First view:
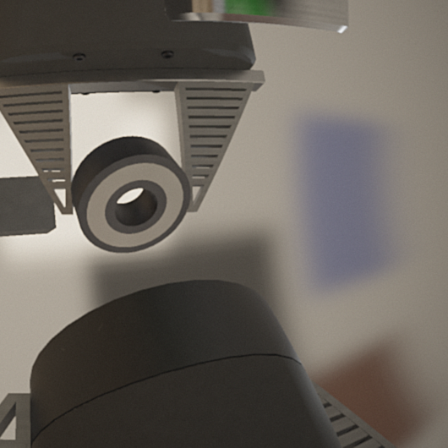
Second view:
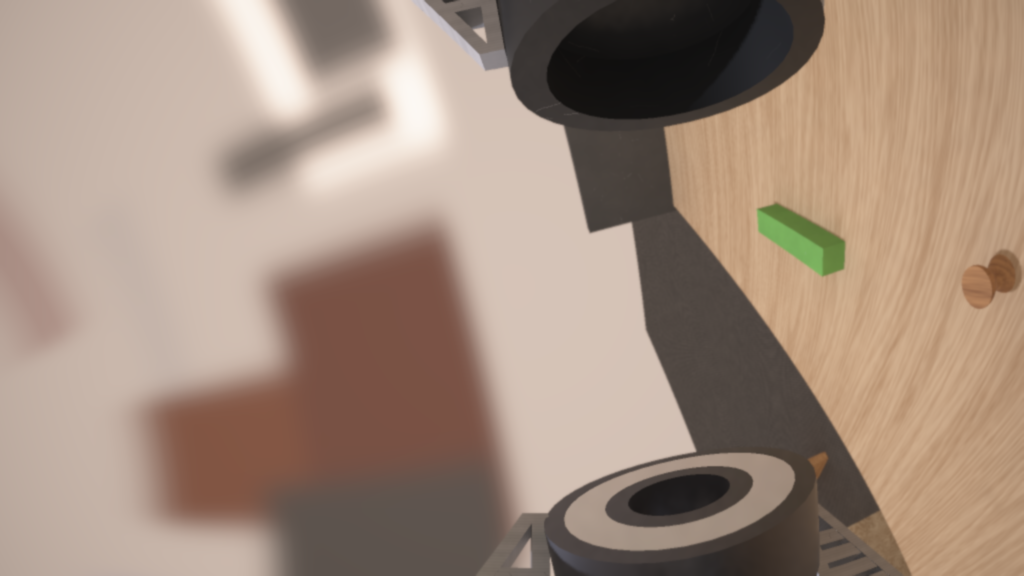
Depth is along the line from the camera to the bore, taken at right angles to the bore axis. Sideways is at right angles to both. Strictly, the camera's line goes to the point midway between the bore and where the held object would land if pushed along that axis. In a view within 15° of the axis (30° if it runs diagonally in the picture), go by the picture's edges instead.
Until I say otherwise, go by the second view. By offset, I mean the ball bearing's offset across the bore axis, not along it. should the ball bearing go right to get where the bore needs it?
yes
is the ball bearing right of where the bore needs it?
no
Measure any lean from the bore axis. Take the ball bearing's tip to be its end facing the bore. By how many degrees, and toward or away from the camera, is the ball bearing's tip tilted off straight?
2 degrees, away from the camera.
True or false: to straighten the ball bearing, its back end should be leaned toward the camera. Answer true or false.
false
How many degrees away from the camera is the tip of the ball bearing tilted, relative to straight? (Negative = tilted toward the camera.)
2°
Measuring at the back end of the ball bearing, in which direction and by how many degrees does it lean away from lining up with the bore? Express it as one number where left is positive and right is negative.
-5°
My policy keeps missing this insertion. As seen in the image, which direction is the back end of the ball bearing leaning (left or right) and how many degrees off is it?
Right, 5 degrees
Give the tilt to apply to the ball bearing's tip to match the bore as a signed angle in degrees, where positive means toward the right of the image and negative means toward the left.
+5°
